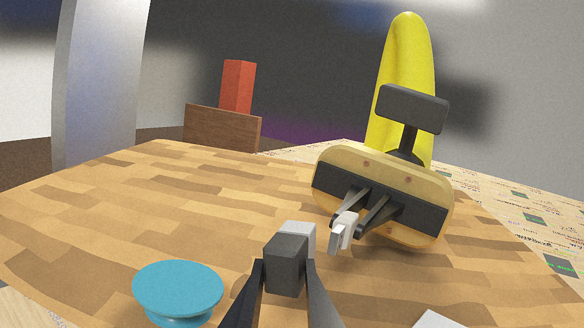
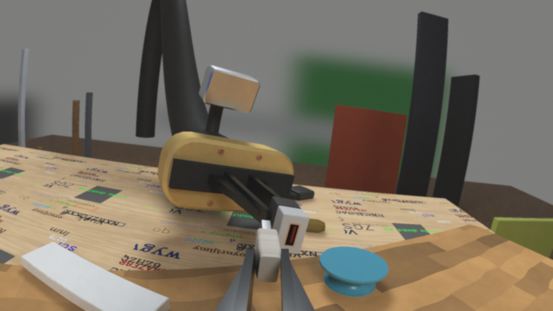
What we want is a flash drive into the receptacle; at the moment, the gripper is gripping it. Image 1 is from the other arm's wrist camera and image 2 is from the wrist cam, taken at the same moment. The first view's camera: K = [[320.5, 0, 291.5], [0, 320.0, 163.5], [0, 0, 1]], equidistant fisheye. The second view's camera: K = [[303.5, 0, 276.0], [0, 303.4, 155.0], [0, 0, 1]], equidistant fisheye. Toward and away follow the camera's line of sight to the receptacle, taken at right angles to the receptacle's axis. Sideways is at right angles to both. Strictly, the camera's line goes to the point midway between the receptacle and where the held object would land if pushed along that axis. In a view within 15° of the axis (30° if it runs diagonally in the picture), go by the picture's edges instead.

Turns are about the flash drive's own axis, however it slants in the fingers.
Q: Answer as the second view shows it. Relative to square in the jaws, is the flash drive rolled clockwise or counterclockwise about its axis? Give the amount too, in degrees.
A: clockwise, 8 degrees
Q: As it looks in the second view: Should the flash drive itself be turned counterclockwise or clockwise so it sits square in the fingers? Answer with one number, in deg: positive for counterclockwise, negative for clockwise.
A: 8
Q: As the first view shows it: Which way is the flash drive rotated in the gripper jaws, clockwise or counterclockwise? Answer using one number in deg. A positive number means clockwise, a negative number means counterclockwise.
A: -8
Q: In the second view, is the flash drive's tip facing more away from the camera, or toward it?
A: away
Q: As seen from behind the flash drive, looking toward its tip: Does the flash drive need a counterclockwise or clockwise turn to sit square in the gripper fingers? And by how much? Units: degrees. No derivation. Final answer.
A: counterclockwise, 8 degrees
